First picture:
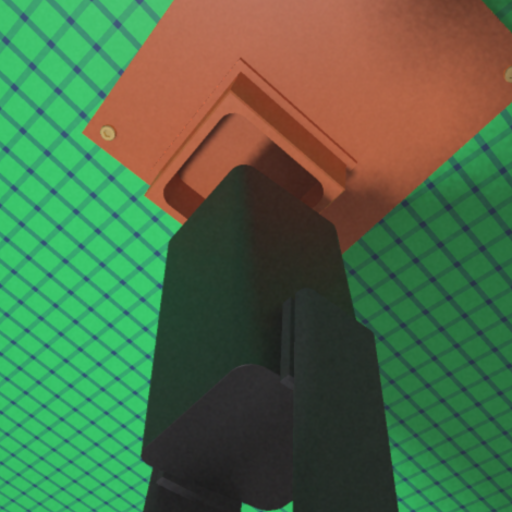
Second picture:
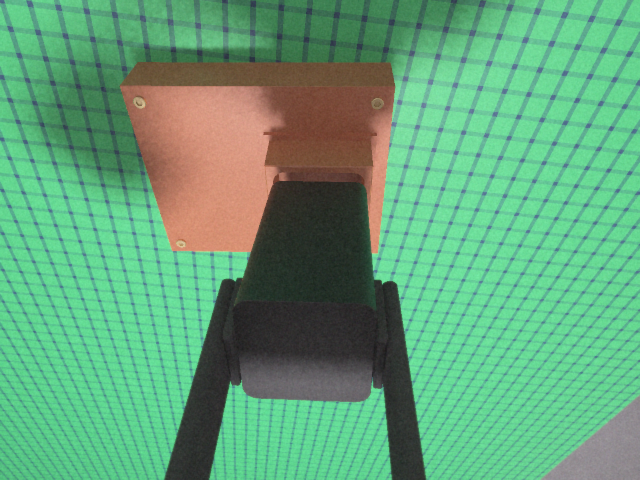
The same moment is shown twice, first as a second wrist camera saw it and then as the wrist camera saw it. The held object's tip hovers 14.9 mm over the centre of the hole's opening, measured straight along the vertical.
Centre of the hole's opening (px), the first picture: x=242, y=193
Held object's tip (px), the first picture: x=252, y=239
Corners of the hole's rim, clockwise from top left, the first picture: x=231, y=105, x=330, y=190, x=251, y=268, x=156, y=195
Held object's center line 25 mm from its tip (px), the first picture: x=255, y=312
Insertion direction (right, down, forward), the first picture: [0.10, -0.55, 0.83]
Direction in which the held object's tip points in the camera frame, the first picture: [-0.06, -0.65, 0.76]
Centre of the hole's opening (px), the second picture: x=319, y=208
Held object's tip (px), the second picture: x=318, y=223
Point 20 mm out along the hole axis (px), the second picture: x=317, y=248
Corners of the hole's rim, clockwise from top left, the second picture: x=272, y=172, x=365, y=173, x=360, y=241, x=278, y=240
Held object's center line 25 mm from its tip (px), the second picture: x=314, y=269
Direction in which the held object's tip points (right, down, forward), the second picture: [0.05, -0.53, 0.85]
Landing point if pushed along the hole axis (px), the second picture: x=320, y=194
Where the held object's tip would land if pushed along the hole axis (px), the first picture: x=260, y=209

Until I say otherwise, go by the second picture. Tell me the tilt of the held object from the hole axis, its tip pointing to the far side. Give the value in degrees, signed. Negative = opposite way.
+11.2

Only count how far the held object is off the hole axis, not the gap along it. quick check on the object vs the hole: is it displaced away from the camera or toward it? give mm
toward the camera, 6.2 mm

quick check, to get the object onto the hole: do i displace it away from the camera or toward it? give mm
away from the camera, 6.2 mm

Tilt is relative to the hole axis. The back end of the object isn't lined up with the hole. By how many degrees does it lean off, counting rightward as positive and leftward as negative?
-1.6°

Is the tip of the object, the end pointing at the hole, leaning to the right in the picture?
Yes
